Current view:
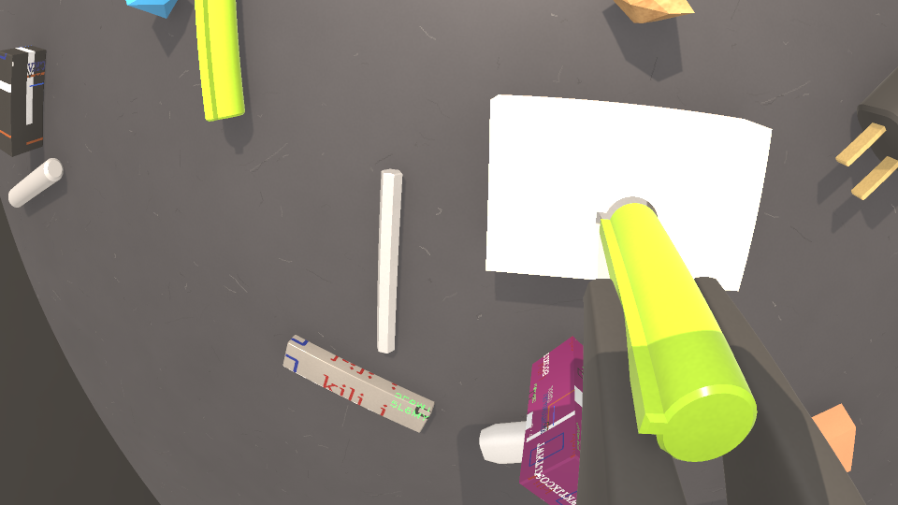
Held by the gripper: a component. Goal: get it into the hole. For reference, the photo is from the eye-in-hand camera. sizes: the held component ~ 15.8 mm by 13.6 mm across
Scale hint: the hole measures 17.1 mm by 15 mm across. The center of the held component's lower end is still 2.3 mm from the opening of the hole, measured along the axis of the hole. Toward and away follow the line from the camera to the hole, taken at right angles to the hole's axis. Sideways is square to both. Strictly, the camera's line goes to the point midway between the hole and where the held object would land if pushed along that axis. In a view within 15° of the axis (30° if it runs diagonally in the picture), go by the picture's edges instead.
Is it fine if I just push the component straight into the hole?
Yes. It's lined up and straight, so push it straight in.
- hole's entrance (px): (631, 223)
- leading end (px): (633, 227)
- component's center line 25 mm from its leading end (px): (650, 268)
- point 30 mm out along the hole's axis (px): (653, 273)
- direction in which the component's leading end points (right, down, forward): [0.21, -0.39, 0.89]
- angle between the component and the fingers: 27°
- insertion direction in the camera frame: [0.21, -0.39, 0.90]
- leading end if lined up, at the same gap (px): (632, 226)
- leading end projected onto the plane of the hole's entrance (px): (631, 224)
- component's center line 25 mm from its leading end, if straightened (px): (651, 268)
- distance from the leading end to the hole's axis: 0 mm
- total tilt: 0°
